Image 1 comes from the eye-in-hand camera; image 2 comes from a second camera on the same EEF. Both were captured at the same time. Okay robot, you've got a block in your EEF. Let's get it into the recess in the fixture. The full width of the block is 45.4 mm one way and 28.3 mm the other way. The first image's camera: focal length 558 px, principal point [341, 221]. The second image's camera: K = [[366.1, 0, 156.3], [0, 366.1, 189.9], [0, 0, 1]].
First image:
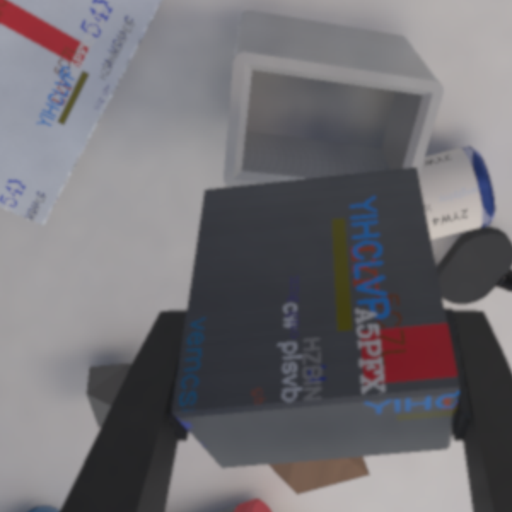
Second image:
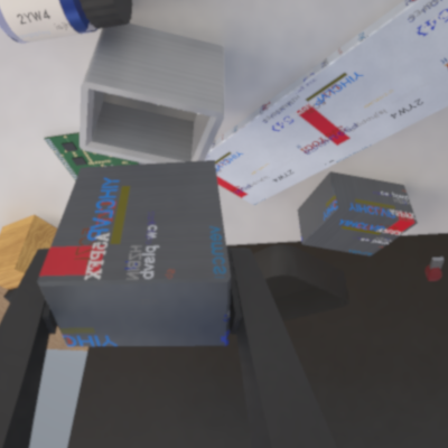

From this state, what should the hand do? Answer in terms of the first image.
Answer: Tilt the block's rear end 6° to the right and 16° nearer to the camera, pivoting on its leading end. Turn it 18° clockwise, as seen from its rear end. Shift the block 6.9 mm to the right and 3.1 mm nearer to the camera. Then push it straight in.

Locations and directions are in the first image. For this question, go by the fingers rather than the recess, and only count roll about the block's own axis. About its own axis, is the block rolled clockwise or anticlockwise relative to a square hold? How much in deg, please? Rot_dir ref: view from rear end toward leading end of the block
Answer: Anticlockwise, 6°
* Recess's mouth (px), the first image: [331, 136]
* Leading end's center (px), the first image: [318, 218]
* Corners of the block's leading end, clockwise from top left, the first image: [209, 188], [412, 167], [412, 243], [239, 261]
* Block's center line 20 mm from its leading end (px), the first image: [320, 291]
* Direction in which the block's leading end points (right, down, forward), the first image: [-0.05, -0.77, 0.64]
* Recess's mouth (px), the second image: [146, 133]
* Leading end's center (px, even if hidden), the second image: [151, 195]
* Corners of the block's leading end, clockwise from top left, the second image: [83, 167], [212, 160], [212, 220], [98, 225]
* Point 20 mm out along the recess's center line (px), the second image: [139, 169]
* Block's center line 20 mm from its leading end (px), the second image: [147, 234]
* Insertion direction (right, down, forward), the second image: [0.11, -0.80, 0.58]
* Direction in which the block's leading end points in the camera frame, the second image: [0.05, -0.61, 0.79]
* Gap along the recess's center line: 34.9 mm
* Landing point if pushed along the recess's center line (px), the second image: [161, 127]
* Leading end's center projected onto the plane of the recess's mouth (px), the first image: [308, 150]

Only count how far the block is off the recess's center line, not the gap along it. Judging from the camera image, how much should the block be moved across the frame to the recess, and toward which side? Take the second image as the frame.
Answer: 5.9 mm toward the left

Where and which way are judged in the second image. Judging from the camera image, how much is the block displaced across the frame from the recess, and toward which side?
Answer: 5.9 mm toward the right

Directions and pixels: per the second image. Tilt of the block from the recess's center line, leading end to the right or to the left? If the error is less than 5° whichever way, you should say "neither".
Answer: neither
